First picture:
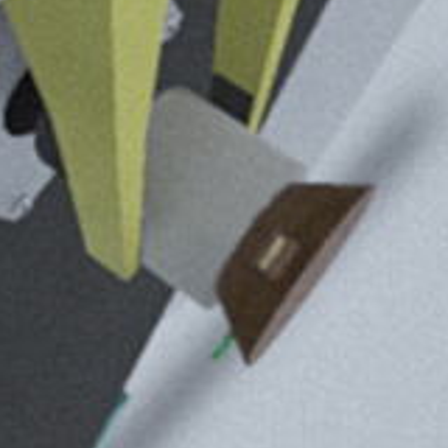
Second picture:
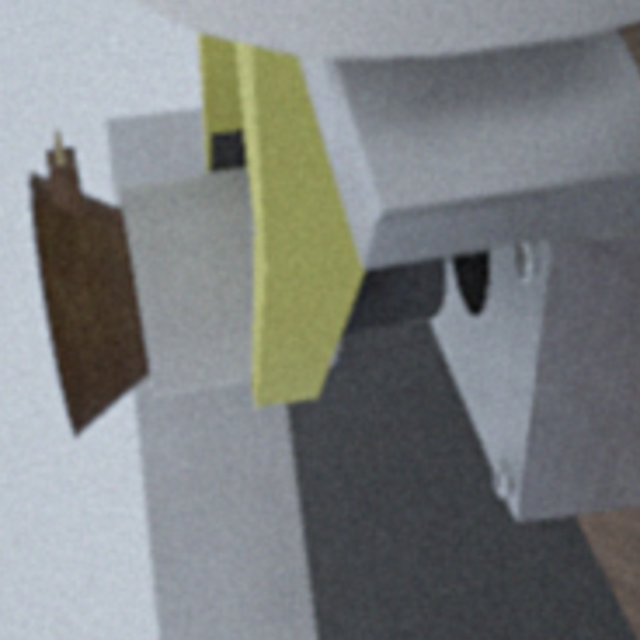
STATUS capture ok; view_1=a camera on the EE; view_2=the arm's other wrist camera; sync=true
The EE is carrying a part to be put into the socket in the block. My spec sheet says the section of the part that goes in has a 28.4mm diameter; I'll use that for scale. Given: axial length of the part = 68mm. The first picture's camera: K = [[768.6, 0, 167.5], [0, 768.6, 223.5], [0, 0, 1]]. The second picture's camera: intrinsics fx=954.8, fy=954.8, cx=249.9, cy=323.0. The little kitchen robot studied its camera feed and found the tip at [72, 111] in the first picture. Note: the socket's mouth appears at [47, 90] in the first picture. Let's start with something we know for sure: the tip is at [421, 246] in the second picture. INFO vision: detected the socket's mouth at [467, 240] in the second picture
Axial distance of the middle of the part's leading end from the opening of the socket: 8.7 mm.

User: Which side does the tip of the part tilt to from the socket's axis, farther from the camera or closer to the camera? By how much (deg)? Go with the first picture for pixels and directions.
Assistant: Farther, 1 degree
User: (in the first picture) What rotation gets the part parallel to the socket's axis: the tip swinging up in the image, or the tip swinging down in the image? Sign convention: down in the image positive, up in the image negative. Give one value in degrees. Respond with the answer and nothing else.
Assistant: -6
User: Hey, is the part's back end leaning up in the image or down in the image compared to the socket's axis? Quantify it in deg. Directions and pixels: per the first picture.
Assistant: Up, 6 degrees
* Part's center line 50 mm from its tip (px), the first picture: [242, 229]
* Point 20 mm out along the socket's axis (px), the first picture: [106, 141]
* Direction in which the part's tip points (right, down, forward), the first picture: [-0.78, -0.56, 0.26]
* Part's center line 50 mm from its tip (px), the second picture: [157, 288]
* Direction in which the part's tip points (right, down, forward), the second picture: [0.98, -0.16, 0.12]
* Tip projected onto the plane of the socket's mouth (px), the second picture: [467, 241]
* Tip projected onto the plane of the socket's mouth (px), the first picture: [47, 90]
